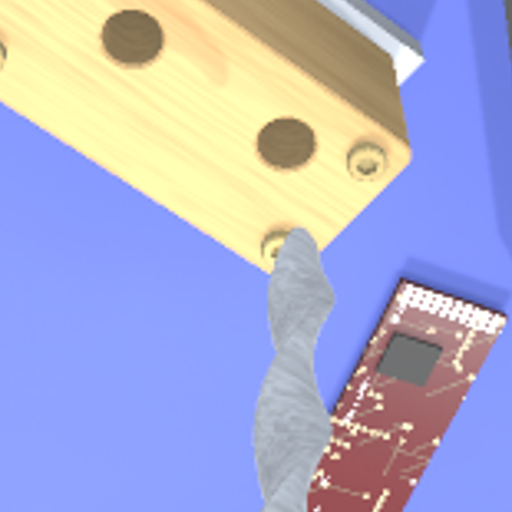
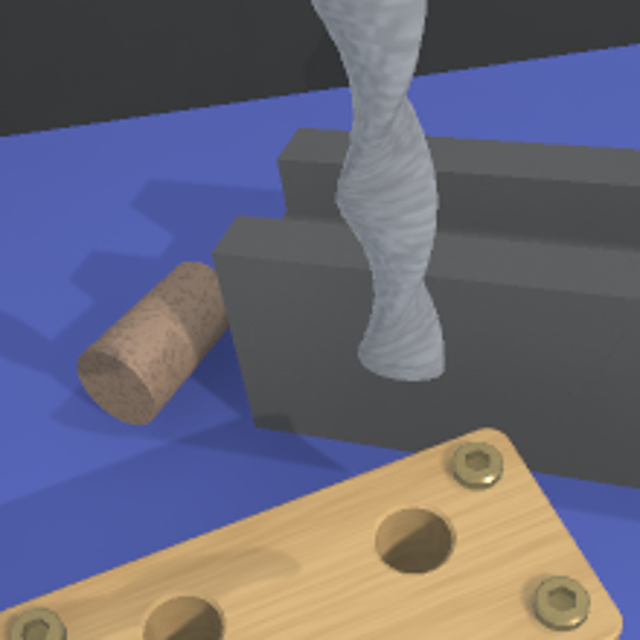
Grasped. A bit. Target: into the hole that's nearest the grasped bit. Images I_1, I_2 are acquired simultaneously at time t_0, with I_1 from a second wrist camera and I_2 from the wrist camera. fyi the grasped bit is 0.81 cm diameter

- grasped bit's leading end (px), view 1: [304, 252]
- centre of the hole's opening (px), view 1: [286, 144]
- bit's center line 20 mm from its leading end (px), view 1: [297, 366]
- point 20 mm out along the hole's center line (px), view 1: [288, 227]
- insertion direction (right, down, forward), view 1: [0.00, -0.43, 0.90]
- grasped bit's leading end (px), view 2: [402, 364]
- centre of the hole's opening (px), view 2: [413, 537]
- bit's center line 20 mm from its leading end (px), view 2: [388, 216]
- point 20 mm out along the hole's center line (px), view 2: [409, 430]
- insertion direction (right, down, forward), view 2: [0.07, 0.60, 0.80]
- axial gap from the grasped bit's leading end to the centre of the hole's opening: 27 mm
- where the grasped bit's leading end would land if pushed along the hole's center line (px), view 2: [408, 519]
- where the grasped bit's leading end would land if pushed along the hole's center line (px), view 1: [300, 135]
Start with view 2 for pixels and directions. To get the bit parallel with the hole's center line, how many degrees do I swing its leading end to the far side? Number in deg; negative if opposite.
-3
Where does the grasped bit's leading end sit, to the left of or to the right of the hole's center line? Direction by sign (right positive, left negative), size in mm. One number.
0
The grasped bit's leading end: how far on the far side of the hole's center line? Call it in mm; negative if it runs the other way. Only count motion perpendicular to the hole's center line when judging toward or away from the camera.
+2
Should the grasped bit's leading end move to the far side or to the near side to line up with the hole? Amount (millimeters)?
2 mm to the near side
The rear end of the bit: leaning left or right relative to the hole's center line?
left
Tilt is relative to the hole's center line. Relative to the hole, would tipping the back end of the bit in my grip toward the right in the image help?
Yes
